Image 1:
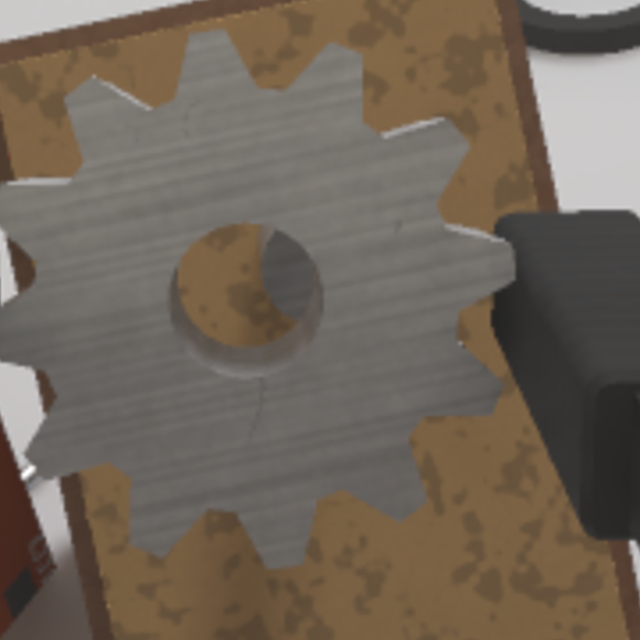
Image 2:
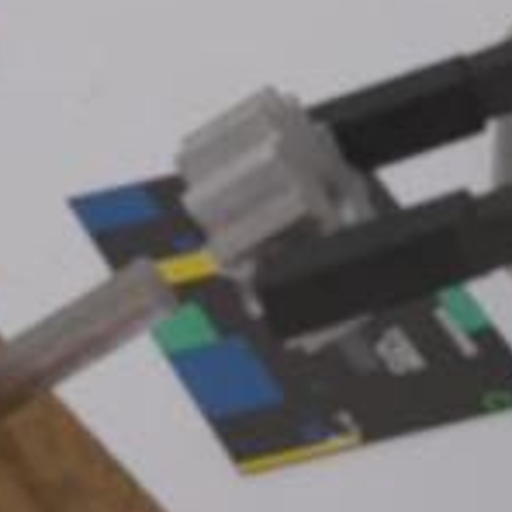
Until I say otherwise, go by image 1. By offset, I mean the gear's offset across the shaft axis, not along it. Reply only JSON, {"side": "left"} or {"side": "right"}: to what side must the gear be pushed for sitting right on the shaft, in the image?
{"side": "right"}
